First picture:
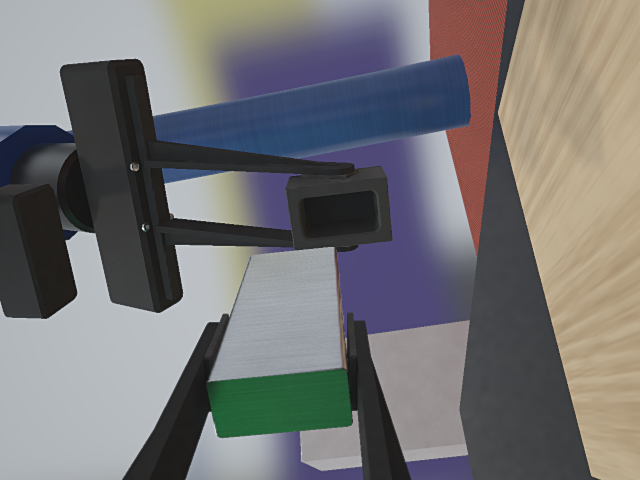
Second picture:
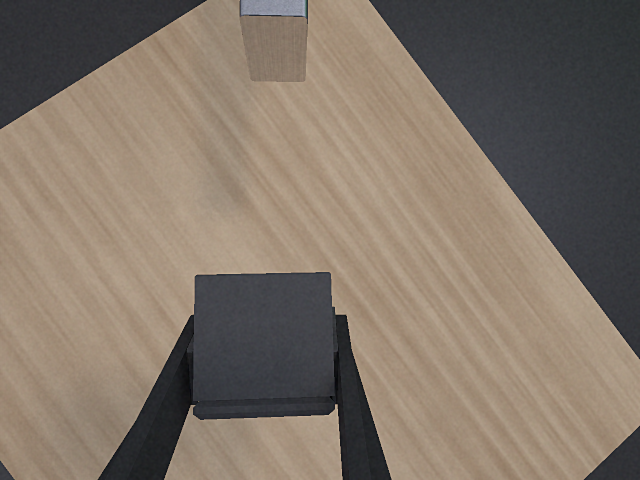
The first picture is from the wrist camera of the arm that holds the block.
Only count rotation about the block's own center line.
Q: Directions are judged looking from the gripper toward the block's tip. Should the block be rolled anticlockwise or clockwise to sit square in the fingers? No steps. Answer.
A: clockwise
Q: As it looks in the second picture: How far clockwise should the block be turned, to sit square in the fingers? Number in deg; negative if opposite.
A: -5.1
